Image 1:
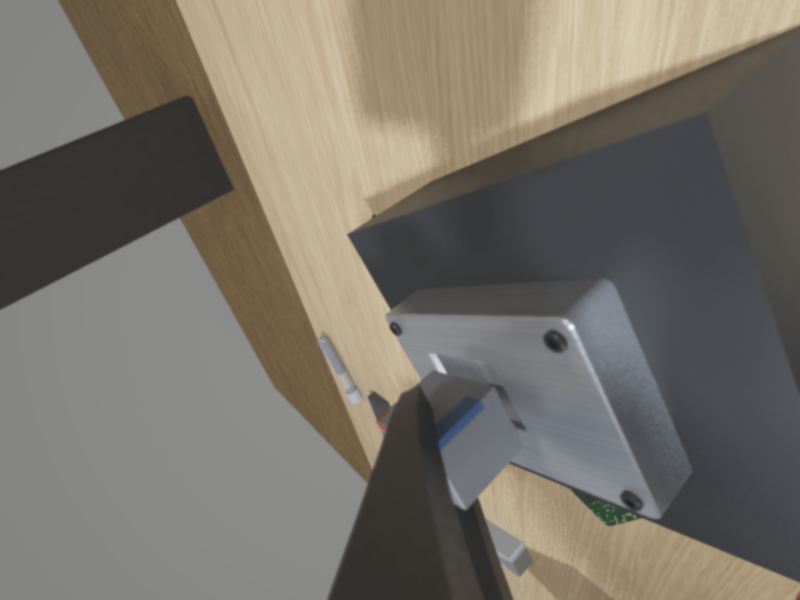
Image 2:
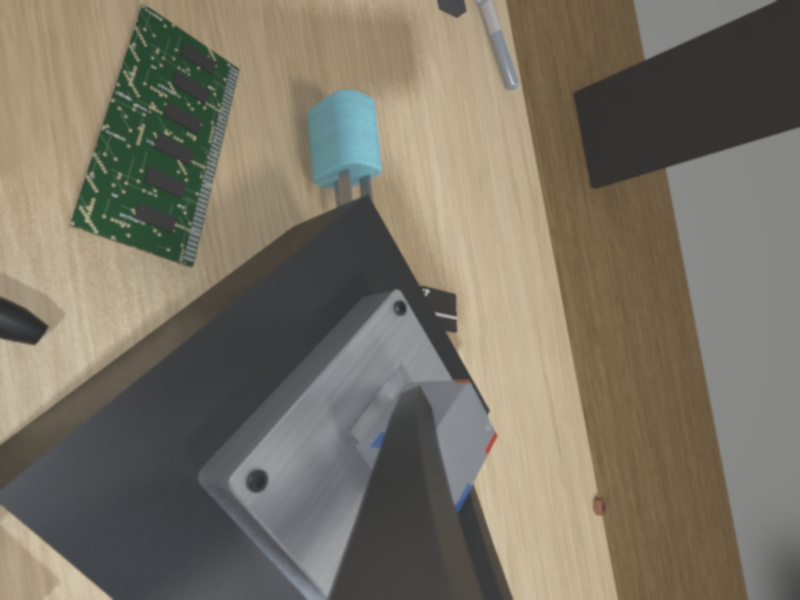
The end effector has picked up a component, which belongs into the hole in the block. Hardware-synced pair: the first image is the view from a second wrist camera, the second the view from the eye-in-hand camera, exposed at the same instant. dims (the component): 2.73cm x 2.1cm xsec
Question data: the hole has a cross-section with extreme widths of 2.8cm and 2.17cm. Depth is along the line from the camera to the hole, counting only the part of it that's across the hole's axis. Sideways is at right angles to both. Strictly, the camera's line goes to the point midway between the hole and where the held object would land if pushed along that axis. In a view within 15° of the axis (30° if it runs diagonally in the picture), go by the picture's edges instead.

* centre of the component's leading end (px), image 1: [476, 404]
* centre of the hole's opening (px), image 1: [474, 389]
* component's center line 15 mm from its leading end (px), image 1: [441, 439]
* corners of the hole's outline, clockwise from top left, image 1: [432, 357], [489, 366], [521, 426], [462, 408]
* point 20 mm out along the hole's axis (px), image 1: [428, 432]
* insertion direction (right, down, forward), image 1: [0.73, -0.55, 0.41]
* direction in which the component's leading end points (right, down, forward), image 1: [0.73, -0.55, 0.41]
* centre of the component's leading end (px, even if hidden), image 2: [397, 439]
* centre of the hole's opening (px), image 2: [395, 422]
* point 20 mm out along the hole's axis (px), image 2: [445, 423]
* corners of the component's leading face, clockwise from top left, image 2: [404, 385], [431, 433], [389, 497], [356, 446]
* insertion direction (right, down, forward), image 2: [-0.73, 0.14, 0.67]
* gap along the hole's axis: 0.5 cm
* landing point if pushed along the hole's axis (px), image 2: [384, 438]
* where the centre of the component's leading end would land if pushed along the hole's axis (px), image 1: [488, 393]
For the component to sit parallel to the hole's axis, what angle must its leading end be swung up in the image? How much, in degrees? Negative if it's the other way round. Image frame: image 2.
0
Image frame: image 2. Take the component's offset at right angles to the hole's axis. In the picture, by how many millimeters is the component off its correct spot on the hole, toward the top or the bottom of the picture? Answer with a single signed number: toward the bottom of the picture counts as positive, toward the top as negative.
+5 mm
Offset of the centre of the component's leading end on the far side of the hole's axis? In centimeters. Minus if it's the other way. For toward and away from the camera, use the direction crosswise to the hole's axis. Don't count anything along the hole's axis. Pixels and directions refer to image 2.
-0.5
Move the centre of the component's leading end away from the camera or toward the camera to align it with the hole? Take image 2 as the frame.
away
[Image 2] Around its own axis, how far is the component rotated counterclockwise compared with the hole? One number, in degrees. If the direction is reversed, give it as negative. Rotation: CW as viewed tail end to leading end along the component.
-3
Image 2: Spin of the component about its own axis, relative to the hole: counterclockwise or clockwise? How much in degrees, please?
clockwise, 3°
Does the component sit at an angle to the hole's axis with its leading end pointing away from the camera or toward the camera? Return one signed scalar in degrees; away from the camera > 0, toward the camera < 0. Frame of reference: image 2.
0
